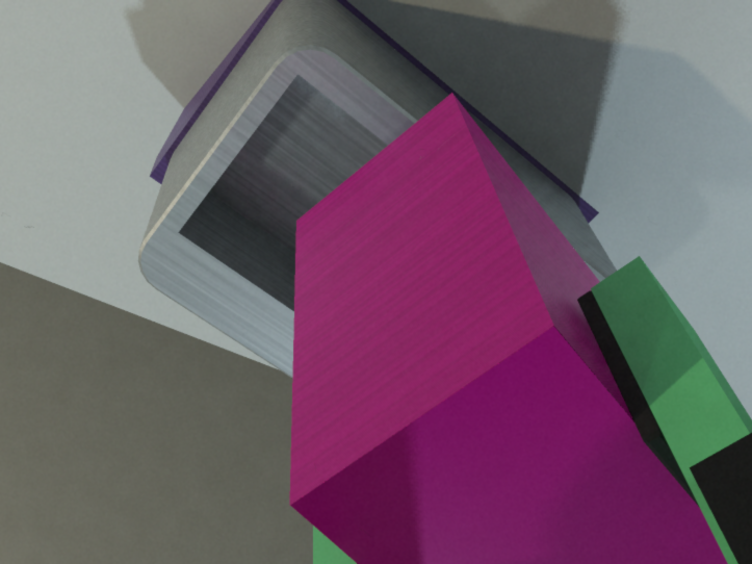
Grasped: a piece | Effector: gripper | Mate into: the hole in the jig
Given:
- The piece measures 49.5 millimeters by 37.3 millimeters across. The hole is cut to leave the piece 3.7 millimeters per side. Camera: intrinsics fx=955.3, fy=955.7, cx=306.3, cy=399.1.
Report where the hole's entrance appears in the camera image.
(337, 231)

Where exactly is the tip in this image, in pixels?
(450, 250)

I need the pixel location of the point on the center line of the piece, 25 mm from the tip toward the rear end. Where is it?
(468, 311)

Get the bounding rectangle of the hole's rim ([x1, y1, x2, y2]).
[178, 74, 496, 363]

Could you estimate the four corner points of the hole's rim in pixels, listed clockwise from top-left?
(297, 74), (496, 230), (370, 363), (178, 232)

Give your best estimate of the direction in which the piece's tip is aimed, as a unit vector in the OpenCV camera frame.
[0.00, -0.56, 0.83]

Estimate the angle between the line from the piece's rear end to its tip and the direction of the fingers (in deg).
2

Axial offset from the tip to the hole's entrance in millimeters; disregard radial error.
28.7 mm

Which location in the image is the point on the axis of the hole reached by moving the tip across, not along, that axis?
(340, 289)

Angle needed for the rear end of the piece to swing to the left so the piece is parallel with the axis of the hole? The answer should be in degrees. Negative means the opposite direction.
0

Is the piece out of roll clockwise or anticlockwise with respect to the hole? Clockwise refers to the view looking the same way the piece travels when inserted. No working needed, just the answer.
clockwise

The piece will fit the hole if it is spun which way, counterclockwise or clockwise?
counterclockwise

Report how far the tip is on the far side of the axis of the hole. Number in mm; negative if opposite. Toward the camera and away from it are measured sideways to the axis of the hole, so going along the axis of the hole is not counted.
-4.1

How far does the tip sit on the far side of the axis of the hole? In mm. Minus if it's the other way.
-4.1

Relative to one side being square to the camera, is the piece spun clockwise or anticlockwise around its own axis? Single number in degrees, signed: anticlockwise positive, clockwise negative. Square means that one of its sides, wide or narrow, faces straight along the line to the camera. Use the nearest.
22
